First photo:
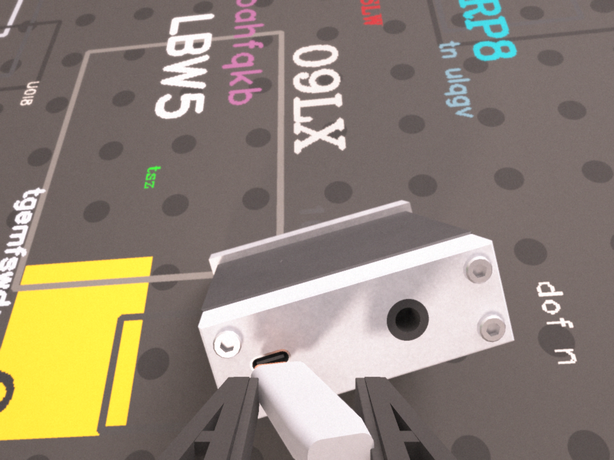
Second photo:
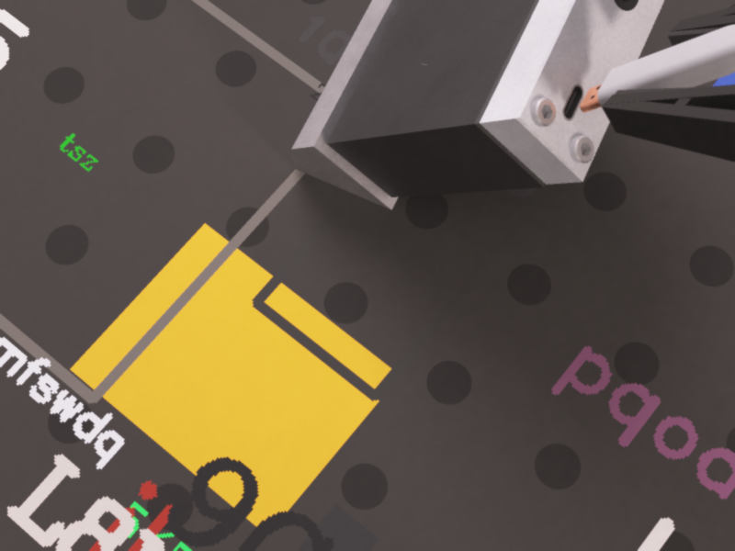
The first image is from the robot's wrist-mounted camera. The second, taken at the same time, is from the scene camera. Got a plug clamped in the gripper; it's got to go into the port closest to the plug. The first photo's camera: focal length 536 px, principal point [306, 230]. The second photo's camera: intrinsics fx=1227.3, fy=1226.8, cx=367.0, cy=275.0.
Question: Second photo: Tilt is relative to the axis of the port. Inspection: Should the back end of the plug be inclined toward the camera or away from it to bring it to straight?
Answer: The back end should be inclined 8° toward the camera.
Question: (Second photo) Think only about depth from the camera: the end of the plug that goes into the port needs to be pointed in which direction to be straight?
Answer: Away from the camera
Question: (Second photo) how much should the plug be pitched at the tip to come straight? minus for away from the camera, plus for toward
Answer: -8°
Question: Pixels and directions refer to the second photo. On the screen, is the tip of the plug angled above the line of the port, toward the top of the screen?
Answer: No
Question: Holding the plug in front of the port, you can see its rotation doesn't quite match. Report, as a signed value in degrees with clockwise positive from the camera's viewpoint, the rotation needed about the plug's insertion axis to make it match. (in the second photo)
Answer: -15 degrees
